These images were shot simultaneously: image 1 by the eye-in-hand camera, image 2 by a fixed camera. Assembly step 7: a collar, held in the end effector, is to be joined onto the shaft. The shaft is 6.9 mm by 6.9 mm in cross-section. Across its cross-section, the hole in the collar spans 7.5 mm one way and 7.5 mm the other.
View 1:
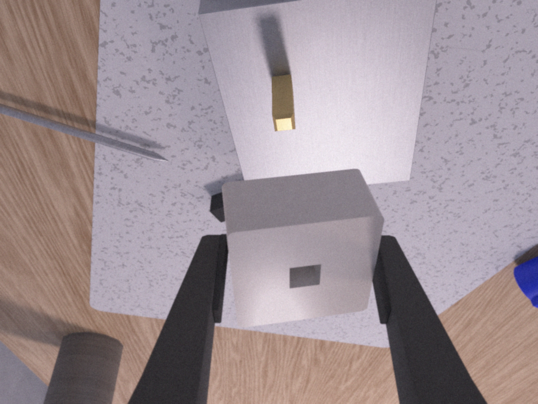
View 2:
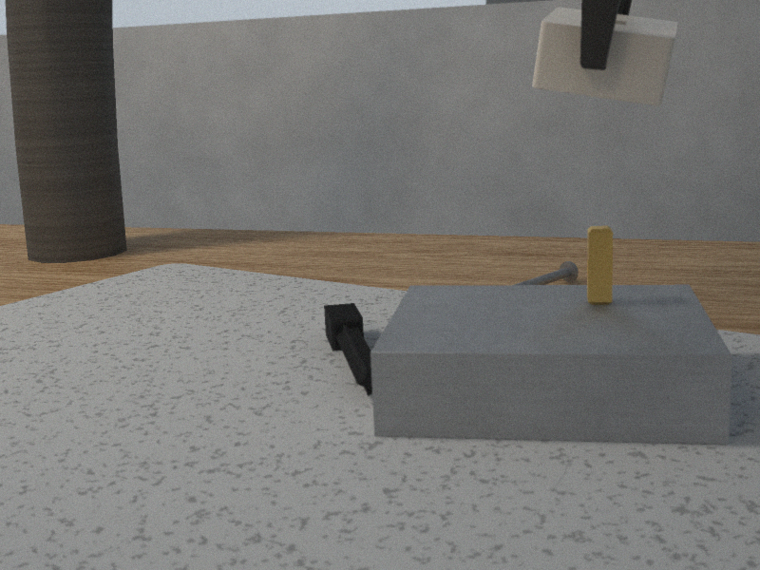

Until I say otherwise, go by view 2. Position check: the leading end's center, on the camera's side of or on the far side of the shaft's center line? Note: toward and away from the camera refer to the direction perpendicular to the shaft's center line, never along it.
Camera's side
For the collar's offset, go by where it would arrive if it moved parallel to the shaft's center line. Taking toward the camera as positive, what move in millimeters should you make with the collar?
-1.0 mm
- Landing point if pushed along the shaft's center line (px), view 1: [287, 124]
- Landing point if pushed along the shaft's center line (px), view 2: [599, 227]
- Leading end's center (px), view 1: [291, 225]
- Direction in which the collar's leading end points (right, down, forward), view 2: [-0.08, 0.91, 0.40]
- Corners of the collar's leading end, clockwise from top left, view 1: [221, 182], [361, 167], [348, 261], [232, 276]
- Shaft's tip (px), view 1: [284, 124]
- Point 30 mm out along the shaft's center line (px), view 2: [601, 123]
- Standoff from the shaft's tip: 40.7 mm
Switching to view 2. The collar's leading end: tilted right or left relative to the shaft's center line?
Left
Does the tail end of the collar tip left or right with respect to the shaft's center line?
Right
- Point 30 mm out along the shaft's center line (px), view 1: [286, 195]
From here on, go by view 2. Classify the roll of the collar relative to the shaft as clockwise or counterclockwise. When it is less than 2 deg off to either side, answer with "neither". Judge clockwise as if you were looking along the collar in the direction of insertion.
Clockwise
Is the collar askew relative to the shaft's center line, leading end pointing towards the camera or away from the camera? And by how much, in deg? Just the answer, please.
9 deg away
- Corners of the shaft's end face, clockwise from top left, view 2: [591, 226], [607, 225], [608, 228], [592, 228]
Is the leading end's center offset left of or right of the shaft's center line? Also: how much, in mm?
0.1 mm left
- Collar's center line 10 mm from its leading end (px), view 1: [298, 253]
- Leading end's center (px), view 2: [601, 85]
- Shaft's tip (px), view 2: [600, 227]
